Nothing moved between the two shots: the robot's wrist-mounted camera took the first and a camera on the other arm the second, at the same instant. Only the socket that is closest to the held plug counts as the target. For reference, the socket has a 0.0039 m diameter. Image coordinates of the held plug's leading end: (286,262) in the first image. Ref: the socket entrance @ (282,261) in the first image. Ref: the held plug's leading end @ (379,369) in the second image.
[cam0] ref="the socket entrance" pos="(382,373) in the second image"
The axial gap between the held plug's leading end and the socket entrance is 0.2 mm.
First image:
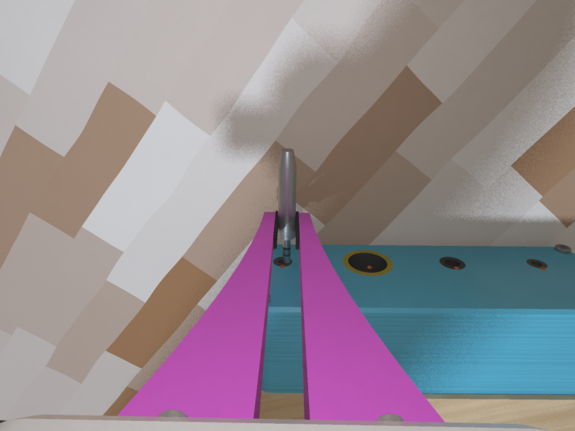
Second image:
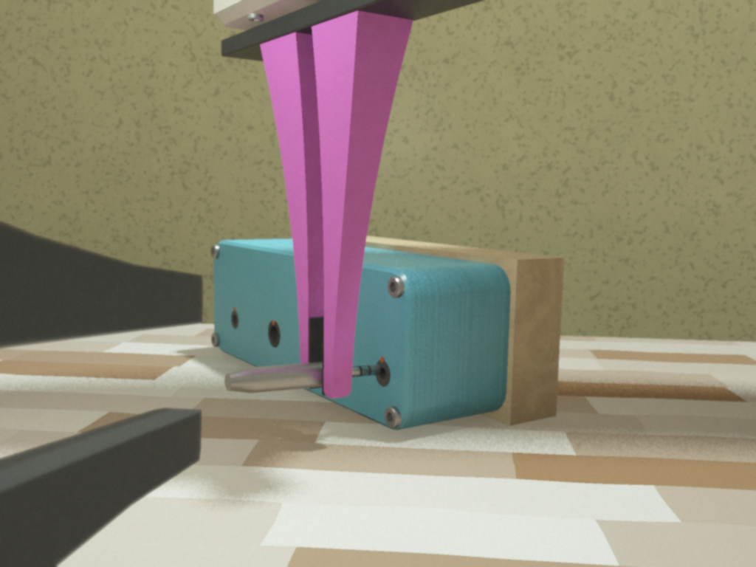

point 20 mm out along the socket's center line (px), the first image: (282,222)
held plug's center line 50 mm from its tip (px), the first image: (287,159)
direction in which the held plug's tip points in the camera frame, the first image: [-0.01, 0.90, 0.44]
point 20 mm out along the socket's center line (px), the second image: (330,380)
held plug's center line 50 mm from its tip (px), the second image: (240,381)
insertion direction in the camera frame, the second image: [0.83, -0.05, 0.56]
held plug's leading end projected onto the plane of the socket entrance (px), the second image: (379,369)
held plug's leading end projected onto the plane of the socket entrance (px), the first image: (286,262)

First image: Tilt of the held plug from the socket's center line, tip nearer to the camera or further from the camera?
further

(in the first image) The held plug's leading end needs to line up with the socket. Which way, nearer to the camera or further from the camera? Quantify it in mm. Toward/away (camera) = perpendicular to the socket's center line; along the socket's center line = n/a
further, 0.9 mm

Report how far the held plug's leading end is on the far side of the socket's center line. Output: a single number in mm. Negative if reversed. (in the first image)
-0.9

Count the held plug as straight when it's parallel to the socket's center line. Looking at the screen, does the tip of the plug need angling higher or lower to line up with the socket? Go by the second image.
Higher

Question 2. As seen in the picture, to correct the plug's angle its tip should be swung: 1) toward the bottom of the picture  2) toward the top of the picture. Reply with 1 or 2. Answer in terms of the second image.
2
